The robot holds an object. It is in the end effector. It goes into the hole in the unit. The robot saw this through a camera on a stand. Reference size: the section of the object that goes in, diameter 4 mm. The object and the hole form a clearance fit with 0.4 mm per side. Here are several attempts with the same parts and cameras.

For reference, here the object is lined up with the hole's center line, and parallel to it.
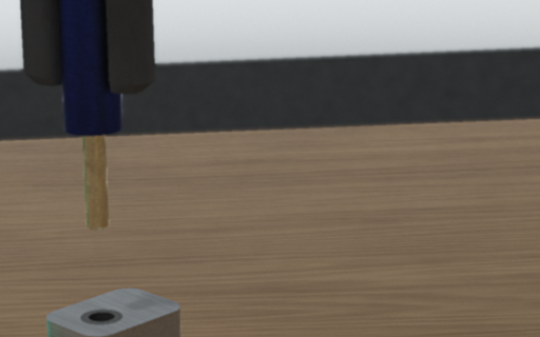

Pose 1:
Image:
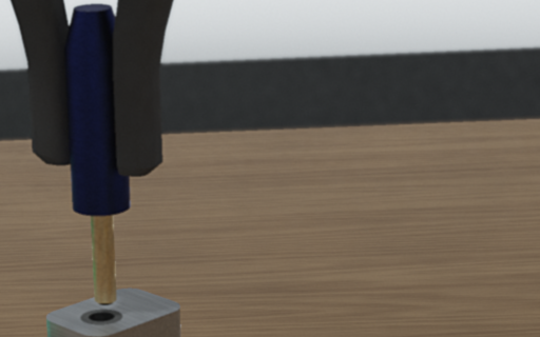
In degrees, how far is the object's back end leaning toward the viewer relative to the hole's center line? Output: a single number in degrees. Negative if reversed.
+1
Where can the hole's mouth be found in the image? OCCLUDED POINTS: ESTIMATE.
(101, 317)
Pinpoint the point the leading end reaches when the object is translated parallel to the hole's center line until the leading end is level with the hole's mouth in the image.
(106, 314)
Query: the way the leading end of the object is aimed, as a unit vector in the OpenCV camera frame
[0.05, 0.95, 0.30]

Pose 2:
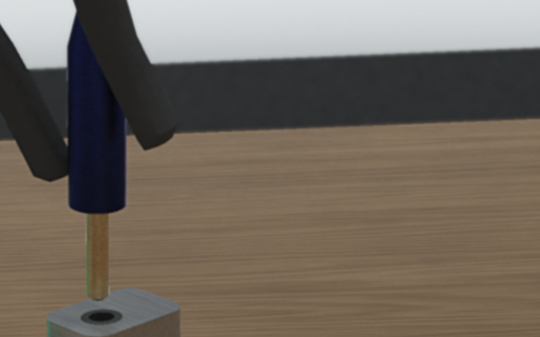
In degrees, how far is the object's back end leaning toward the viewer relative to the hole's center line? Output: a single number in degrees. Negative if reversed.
+4
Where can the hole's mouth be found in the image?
(101, 317)
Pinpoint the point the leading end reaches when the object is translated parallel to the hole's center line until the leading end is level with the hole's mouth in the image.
(98, 311)
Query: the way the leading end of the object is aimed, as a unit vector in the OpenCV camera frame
[0.01, 0.94, 0.34]

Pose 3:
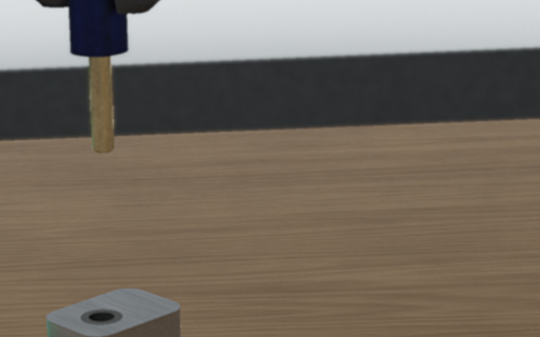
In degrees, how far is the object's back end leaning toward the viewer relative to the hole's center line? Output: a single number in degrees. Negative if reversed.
0
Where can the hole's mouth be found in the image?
(101, 317)
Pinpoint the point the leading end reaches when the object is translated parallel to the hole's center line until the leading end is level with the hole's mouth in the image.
(109, 306)
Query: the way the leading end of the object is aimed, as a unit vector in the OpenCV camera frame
[0.04, 0.96, 0.28]

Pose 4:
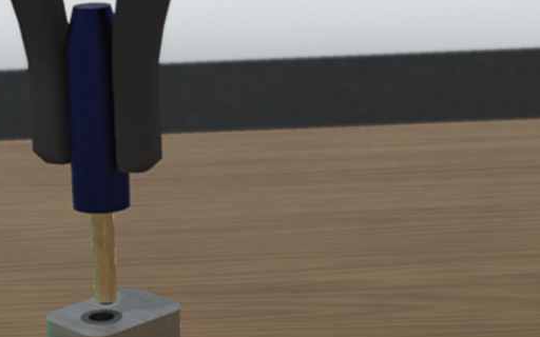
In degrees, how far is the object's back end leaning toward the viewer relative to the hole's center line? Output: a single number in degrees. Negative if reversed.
-1
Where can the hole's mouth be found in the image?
(101, 317)
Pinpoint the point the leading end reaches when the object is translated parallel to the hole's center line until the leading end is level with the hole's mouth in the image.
(107, 313)
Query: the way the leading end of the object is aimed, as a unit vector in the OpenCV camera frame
[0.05, 0.96, 0.26]

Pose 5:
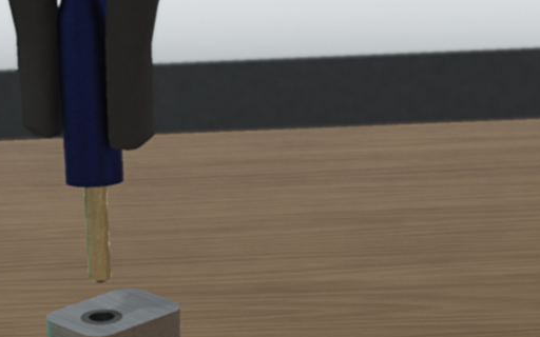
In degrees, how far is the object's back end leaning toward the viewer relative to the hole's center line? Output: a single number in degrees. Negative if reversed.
-5
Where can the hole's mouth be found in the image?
(101, 317)
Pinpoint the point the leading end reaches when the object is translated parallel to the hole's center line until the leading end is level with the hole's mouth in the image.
(101, 317)
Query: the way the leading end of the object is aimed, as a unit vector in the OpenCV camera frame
[0.06, 0.98, 0.20]
